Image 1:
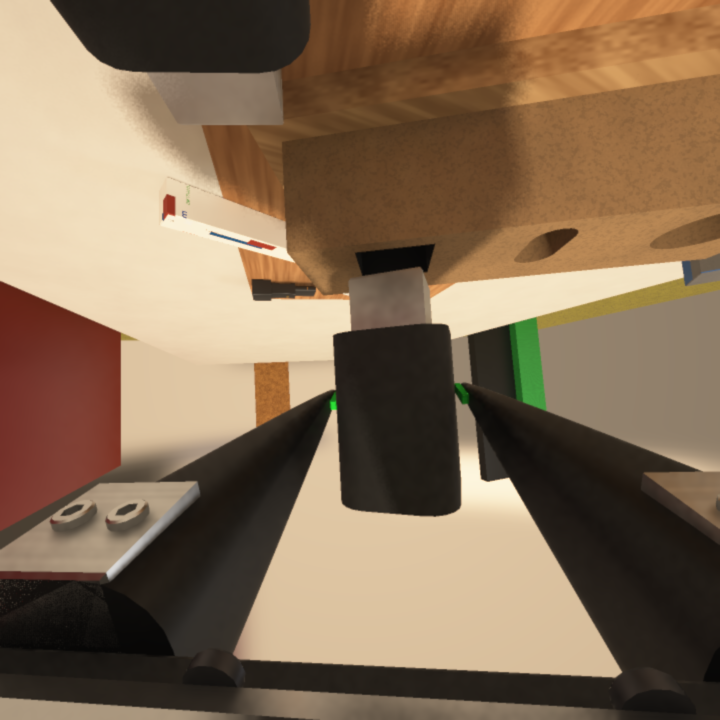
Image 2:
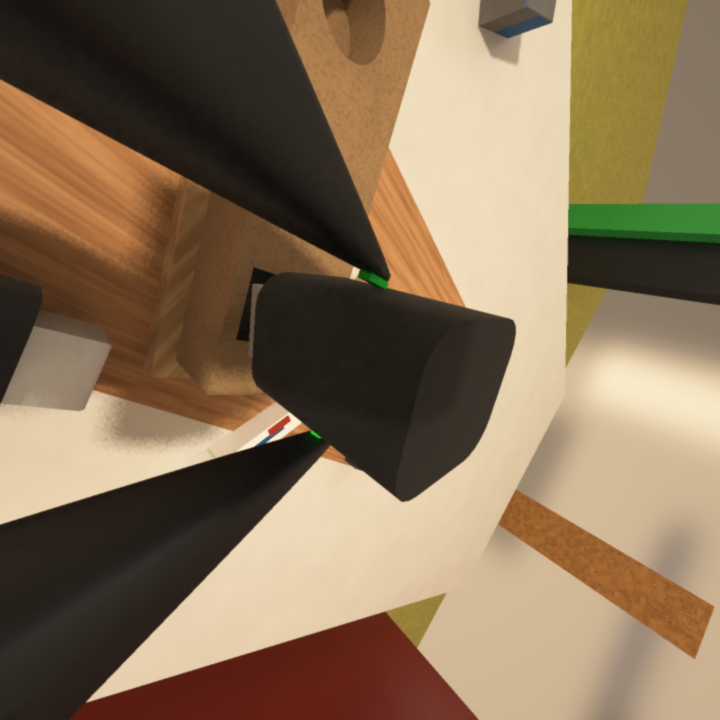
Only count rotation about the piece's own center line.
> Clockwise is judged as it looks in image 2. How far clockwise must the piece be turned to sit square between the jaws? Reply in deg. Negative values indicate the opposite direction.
11

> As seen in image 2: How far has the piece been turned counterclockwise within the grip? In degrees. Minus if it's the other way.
11

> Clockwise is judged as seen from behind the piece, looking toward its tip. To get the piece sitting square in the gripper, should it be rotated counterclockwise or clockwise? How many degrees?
11 degrees clockwise
